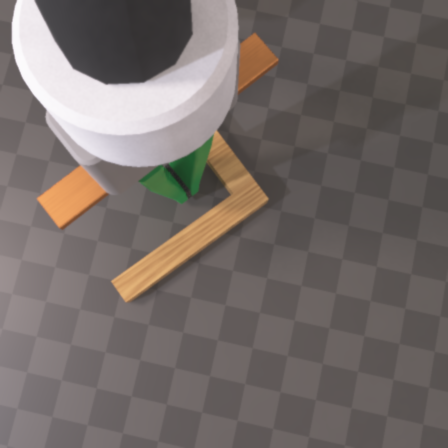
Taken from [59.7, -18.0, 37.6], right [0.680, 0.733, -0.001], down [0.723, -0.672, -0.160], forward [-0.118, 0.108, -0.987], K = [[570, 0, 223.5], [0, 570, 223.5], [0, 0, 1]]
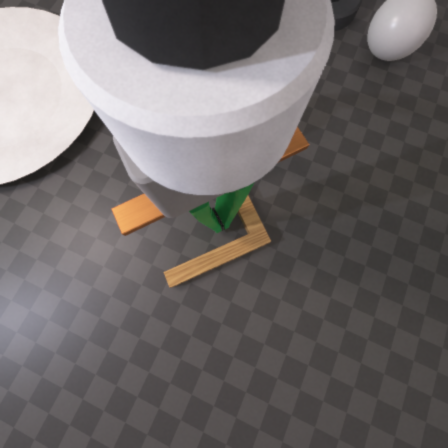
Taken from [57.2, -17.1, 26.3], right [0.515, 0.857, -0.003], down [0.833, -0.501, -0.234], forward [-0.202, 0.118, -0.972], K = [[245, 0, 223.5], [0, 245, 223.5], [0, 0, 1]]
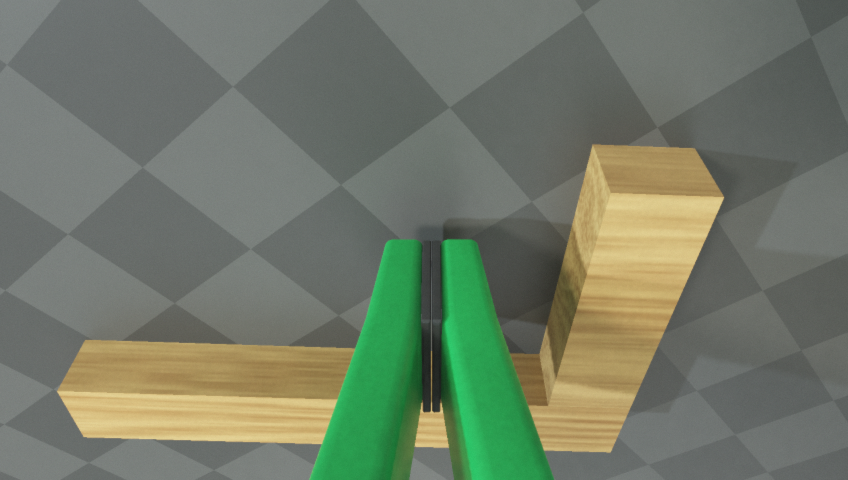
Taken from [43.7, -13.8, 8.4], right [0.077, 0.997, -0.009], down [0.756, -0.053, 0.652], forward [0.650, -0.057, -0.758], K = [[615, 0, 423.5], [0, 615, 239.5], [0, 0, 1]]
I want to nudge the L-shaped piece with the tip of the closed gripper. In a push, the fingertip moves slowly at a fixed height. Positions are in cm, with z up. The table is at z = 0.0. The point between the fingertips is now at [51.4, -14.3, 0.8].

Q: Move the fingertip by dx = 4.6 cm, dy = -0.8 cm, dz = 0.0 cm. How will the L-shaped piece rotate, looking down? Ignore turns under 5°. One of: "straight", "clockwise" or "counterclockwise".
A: straight

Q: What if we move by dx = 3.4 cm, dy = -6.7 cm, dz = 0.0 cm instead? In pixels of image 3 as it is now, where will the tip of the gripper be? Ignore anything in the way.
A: [137, 414]

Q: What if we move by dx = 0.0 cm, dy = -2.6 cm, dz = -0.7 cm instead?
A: [292, 269]
